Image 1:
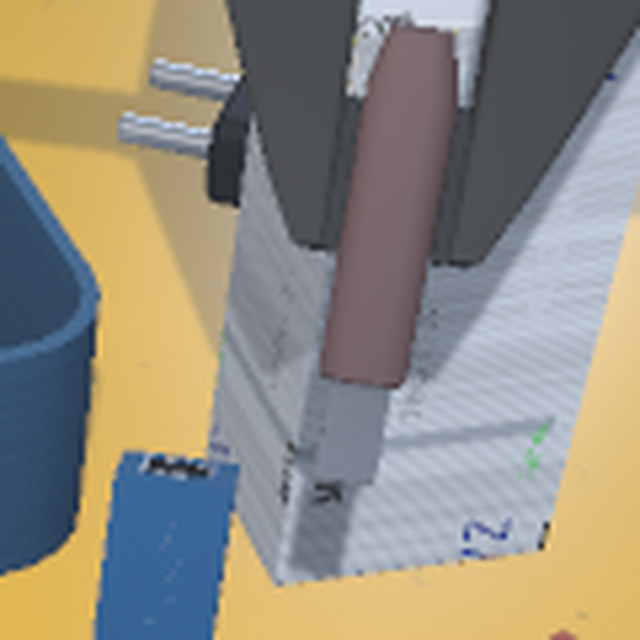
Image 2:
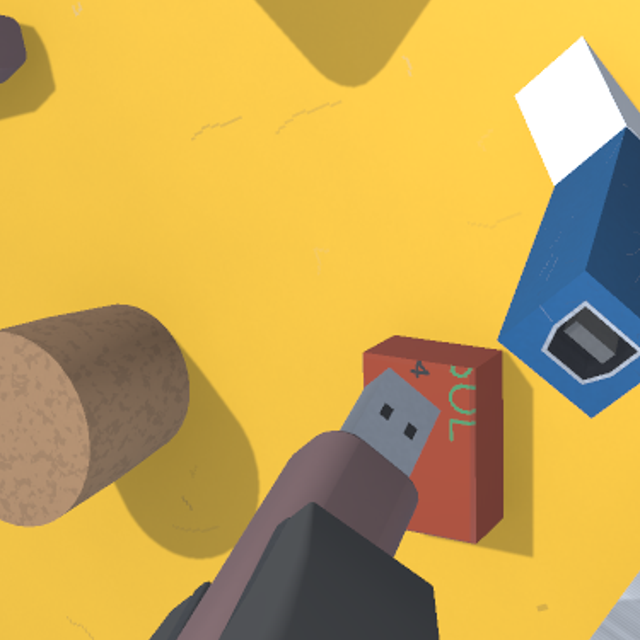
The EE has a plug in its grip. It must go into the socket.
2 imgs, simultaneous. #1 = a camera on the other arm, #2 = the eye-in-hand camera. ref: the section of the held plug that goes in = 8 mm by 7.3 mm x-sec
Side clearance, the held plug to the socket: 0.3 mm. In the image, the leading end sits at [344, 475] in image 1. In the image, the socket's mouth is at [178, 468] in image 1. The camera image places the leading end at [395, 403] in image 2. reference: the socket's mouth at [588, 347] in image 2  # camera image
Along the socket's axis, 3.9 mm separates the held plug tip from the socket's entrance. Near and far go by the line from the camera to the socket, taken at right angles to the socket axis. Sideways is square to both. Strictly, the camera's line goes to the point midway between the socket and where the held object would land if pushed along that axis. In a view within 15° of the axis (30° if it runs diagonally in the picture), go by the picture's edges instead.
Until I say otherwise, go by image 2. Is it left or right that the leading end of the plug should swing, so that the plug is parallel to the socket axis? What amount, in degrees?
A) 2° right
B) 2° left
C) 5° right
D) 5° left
B
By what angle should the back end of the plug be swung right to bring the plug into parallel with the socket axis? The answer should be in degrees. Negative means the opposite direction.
2
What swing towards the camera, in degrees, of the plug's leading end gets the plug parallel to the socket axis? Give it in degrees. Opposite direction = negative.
1
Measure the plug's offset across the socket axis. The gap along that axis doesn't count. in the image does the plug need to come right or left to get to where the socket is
right
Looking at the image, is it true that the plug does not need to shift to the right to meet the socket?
No
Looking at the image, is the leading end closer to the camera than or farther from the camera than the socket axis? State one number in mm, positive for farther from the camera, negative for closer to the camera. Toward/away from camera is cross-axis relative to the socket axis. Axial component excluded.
13.1
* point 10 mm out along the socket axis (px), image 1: [190, 387]
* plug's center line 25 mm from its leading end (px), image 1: [382, 261]
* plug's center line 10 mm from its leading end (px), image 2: [362, 466]
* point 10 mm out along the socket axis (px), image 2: [573, 406]
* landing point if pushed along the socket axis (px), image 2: [406, 381]
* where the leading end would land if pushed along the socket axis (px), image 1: [339, 508]
